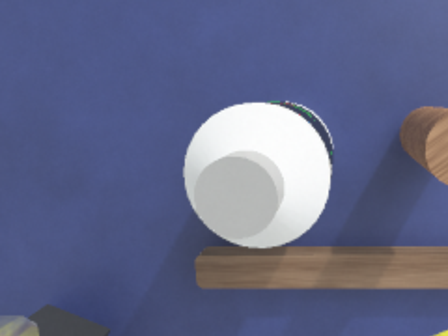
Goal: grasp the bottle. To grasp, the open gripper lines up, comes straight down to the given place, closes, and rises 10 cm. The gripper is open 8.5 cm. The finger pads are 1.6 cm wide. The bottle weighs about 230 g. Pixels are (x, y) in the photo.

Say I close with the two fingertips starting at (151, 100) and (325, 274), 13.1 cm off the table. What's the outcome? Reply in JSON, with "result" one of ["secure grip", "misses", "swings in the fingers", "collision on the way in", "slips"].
{"result": "secure grip"}
